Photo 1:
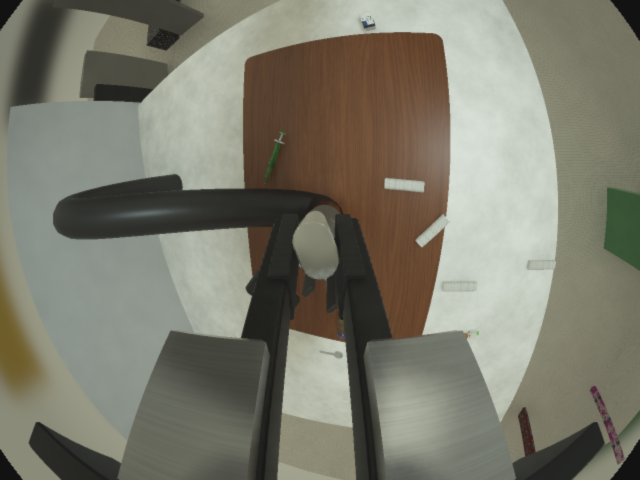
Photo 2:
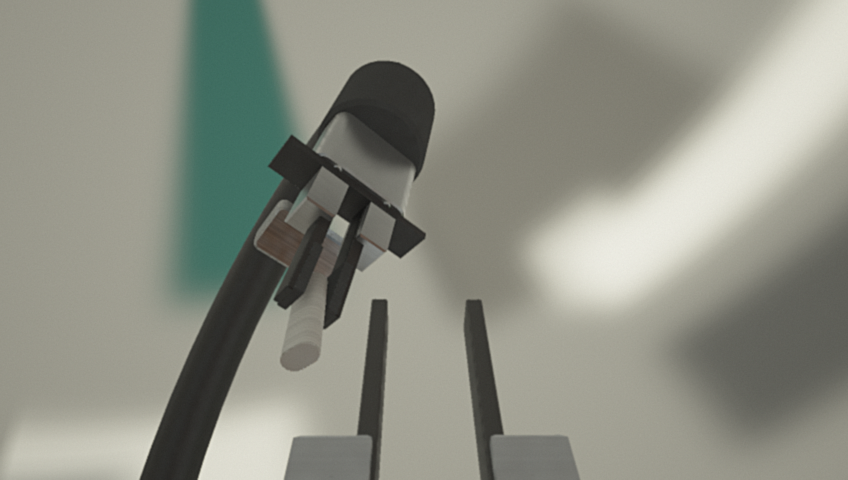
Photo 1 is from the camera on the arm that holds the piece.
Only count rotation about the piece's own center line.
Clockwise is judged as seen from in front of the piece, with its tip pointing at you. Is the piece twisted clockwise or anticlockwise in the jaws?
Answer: clockwise

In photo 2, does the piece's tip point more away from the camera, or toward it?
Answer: toward

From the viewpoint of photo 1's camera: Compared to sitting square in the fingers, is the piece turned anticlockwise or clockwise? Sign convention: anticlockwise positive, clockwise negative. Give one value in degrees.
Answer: 20

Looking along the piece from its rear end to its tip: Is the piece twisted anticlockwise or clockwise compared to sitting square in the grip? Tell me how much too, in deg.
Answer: anticlockwise, 20°

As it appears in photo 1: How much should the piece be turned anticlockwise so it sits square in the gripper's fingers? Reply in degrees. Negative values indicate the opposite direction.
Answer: -20
